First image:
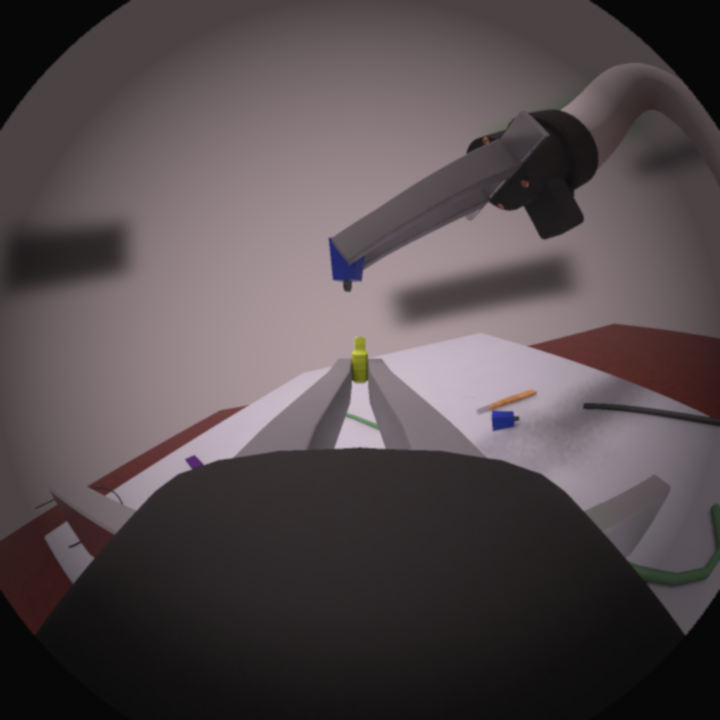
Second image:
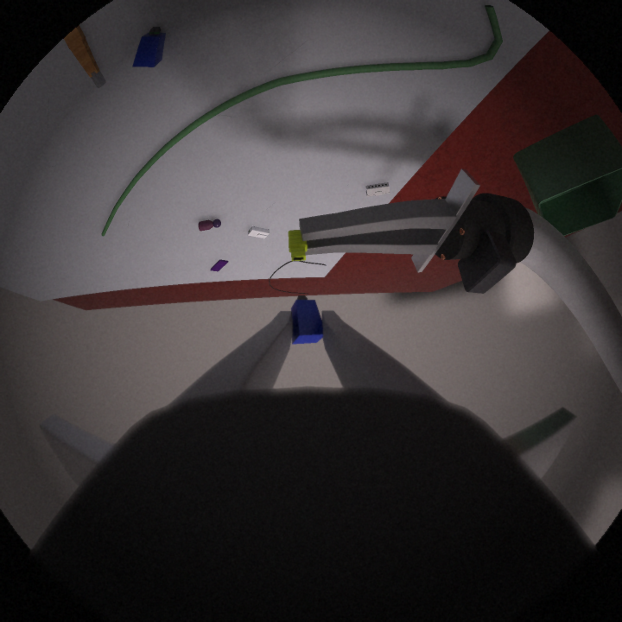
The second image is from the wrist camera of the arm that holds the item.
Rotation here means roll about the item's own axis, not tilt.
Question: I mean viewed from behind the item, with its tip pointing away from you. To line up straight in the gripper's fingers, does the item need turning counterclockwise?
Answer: Yes
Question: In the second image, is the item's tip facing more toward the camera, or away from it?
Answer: Away
